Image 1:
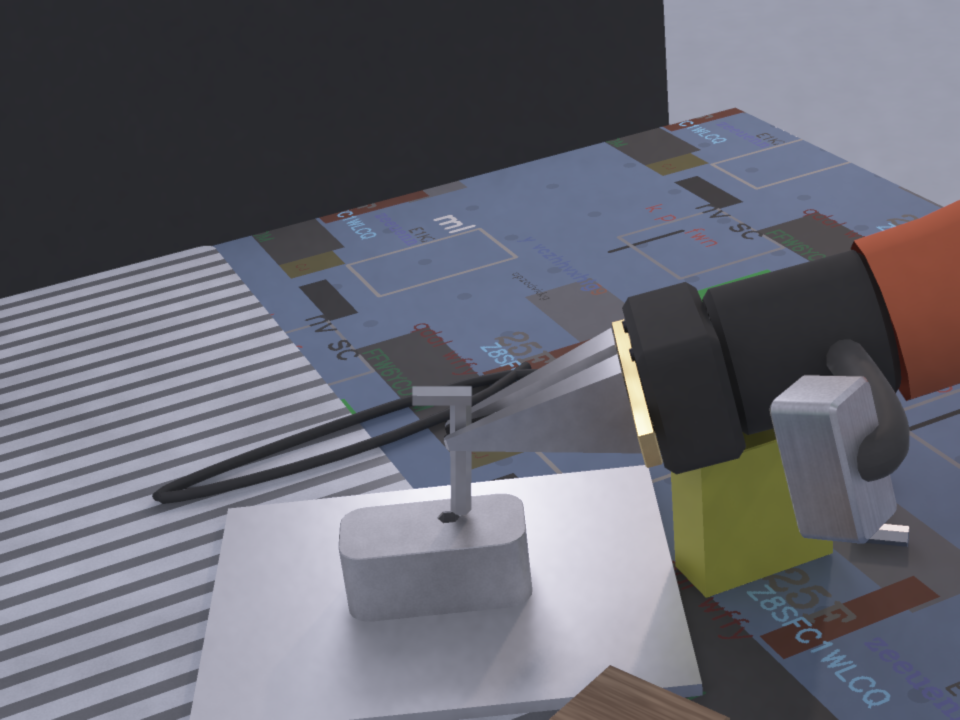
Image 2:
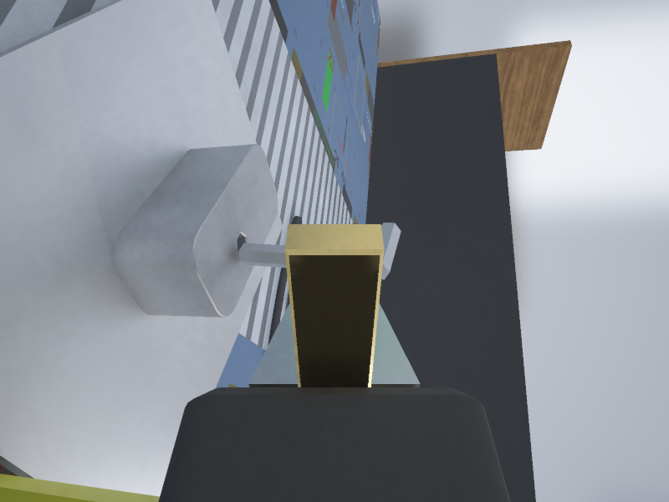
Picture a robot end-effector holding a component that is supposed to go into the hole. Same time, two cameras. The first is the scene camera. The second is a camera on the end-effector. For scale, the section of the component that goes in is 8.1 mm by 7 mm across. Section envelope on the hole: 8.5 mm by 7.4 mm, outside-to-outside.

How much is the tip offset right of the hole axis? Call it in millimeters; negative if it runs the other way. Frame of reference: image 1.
5
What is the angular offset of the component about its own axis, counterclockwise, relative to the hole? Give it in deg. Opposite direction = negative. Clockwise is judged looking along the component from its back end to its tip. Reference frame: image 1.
-2
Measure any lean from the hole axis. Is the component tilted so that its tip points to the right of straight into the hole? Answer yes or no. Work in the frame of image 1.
no
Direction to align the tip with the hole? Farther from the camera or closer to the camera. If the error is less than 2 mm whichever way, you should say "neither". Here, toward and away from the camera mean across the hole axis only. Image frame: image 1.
neither
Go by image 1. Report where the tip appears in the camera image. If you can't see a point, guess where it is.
(461, 510)
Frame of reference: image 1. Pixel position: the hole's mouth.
(448, 516)
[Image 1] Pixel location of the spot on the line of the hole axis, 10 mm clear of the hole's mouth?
(446, 495)
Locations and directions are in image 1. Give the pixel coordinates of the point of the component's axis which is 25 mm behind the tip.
(460, 455)
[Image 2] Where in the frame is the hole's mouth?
(242, 244)
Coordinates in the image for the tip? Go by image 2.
(243, 253)
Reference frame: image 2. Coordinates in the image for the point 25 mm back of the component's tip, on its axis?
(307, 258)
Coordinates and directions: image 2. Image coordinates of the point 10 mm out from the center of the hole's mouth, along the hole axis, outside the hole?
(267, 243)
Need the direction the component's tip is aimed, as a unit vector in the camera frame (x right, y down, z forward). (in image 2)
[-0.95, -0.06, 0.31]
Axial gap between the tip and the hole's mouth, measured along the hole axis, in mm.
2 mm
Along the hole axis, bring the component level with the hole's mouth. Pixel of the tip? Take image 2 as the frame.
(238, 253)
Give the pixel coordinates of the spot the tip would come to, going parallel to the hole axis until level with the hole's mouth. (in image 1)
(461, 514)
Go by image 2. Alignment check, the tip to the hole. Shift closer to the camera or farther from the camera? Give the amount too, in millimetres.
3 mm farther
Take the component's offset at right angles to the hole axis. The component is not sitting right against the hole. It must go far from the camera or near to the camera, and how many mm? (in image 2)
Far from the camera, by 3 mm.
